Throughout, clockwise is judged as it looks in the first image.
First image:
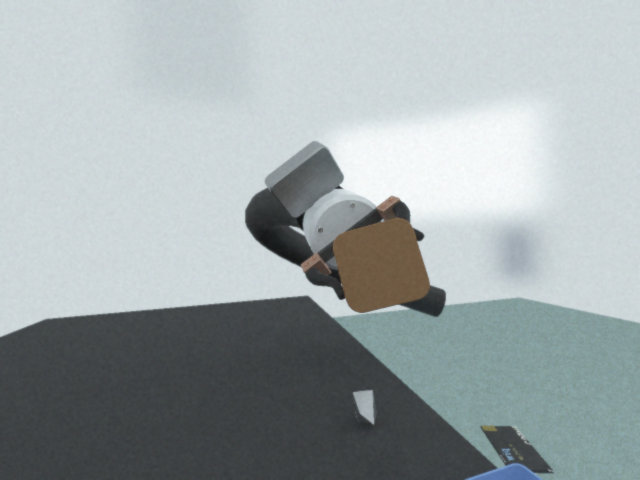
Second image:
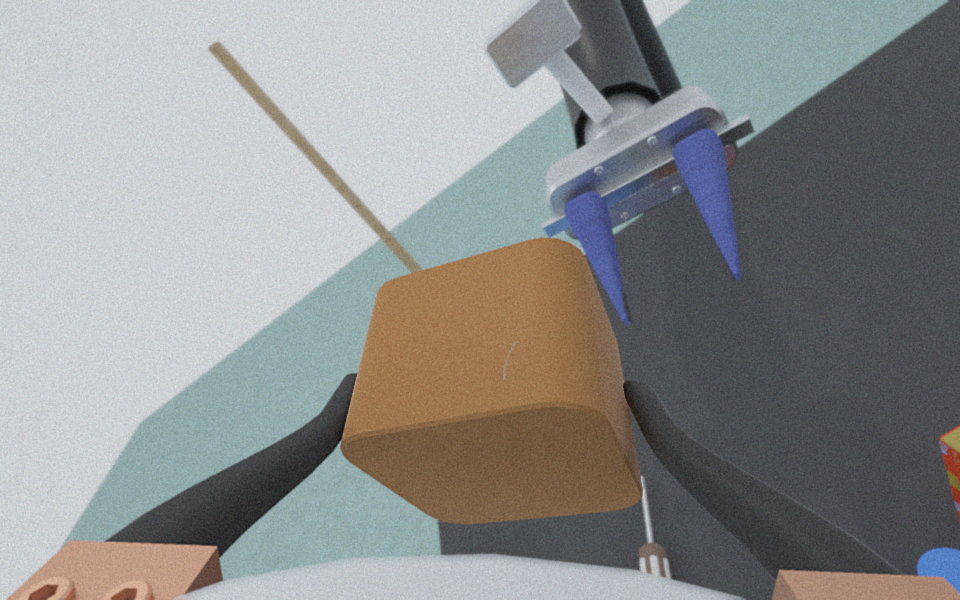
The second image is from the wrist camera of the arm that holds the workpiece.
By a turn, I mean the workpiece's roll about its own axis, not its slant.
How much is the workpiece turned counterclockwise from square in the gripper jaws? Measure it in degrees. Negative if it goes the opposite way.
-23

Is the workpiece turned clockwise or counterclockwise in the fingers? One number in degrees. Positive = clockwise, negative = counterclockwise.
23
